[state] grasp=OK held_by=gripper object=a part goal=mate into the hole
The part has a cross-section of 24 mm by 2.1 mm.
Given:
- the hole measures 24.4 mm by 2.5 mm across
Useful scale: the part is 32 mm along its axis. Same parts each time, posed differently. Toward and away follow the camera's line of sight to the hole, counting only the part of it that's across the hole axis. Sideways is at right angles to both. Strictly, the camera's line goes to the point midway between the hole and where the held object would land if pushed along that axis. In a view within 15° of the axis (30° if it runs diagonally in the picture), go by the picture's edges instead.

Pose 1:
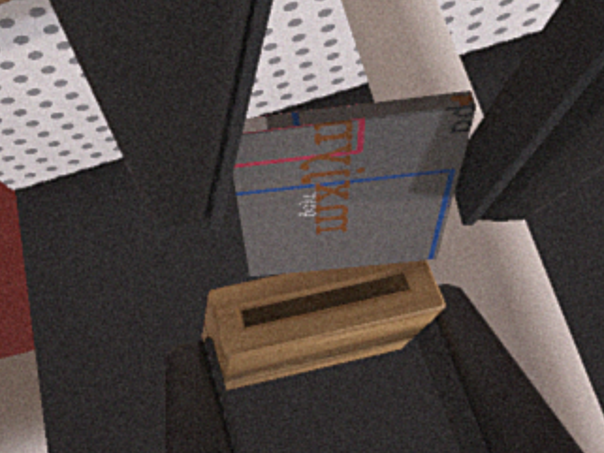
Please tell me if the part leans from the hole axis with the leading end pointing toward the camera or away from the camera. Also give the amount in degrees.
0.9° toward
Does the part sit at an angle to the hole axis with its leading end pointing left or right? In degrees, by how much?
11.5° right

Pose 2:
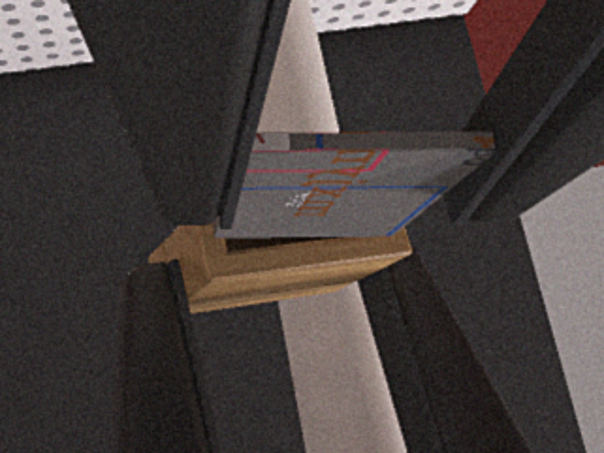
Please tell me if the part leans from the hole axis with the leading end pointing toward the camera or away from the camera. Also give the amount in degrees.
14.0° away

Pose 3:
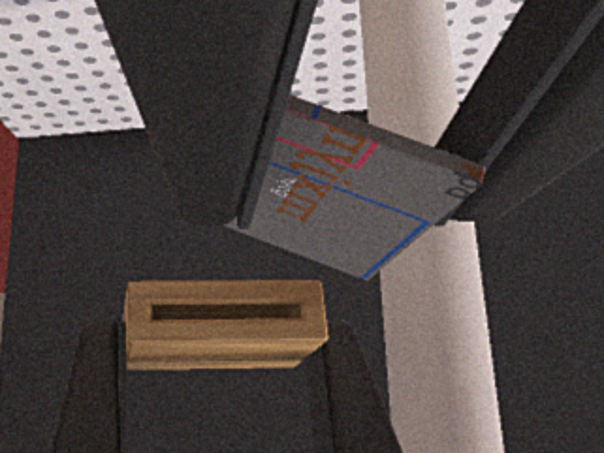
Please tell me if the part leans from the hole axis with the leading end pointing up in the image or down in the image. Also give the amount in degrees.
0.1° down
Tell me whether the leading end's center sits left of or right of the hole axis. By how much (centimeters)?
0.38 cm right
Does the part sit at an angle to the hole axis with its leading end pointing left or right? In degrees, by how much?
1.6° left
